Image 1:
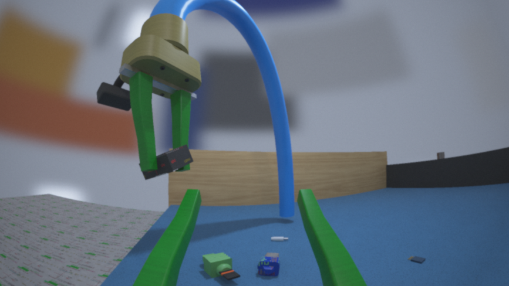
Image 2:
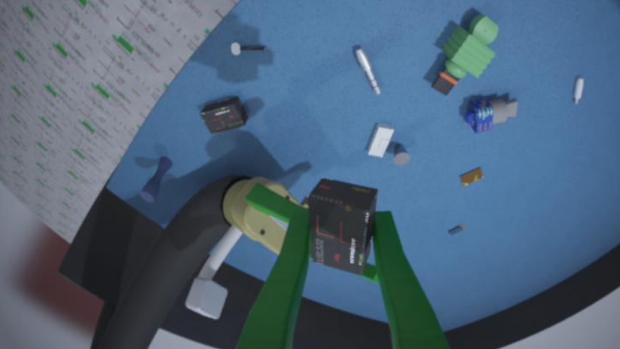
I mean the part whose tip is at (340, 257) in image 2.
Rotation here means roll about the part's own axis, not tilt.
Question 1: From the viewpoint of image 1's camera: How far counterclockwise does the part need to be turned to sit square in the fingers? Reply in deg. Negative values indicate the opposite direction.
-20
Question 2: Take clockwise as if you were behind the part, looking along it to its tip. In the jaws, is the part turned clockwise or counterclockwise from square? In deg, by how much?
20° clockwise
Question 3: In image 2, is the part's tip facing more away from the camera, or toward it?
away
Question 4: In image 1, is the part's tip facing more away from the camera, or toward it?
toward
